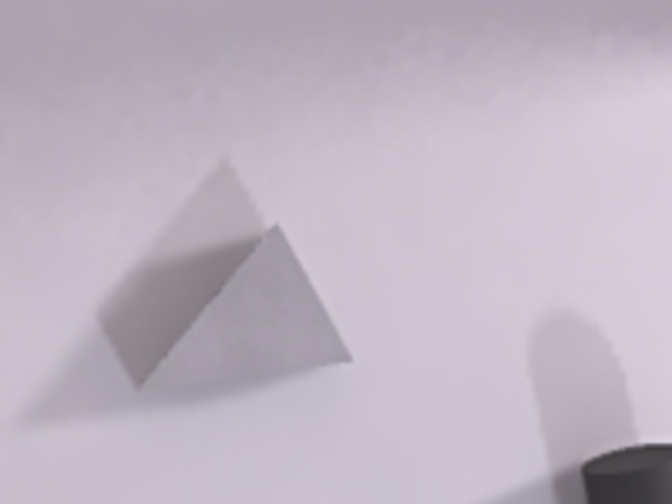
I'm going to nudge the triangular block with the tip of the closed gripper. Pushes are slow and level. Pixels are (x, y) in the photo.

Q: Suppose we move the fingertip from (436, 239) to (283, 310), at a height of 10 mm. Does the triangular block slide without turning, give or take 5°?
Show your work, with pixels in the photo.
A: In the photo, it goes mostly left.
The center of mass is at (253, 326).
The push's line passes through the center of mass.
Pushing left, through the center of mass, slides it with almost no turn.
Answer: Yes.
